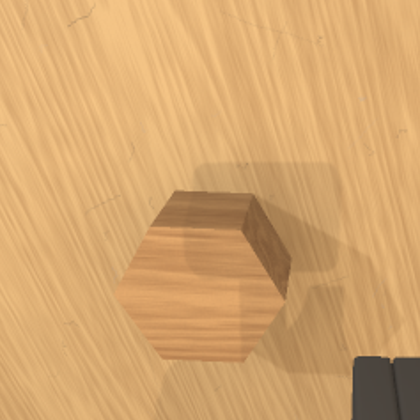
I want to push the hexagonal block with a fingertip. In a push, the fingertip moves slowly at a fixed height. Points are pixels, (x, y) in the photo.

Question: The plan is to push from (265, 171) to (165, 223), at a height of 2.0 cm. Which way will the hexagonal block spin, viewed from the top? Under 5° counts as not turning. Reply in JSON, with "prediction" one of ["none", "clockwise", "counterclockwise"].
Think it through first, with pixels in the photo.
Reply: In the photo, it goes mostly left.
The center of mass is at (208, 275).
The push's line passes above the center of mass.
Pushing left, above the center of mass, turns it counterclockwise.
Answer: {"prediction": "counterclockwise"}
